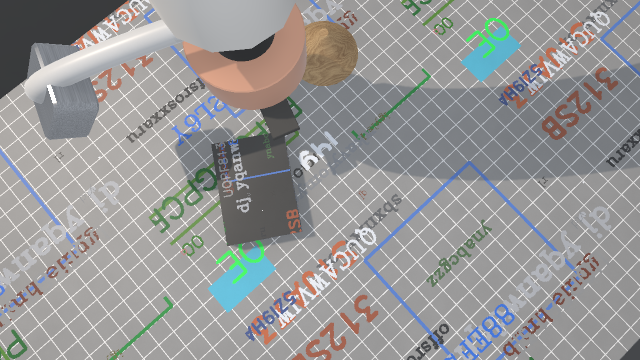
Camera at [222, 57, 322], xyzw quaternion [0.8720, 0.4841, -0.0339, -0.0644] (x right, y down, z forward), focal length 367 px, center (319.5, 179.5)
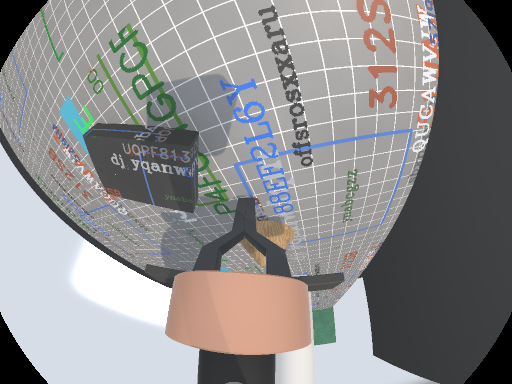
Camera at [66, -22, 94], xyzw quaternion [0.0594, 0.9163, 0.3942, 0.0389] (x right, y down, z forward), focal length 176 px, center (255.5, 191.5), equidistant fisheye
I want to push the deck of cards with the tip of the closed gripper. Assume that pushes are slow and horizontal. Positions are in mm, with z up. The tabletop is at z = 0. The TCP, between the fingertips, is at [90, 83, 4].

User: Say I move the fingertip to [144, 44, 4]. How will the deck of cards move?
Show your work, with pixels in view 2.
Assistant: The push goes from [246, 202] to [167, 173].
In view 2, it goes mostly left.
The center of mass is at [140, 168]. Projected to the push's height, it's at [143, 164].
The push's line passes through the center of mass.
Pushing left, through the center of mass, slides it with almost no turn.
Answer: It slides along with almost no turn.
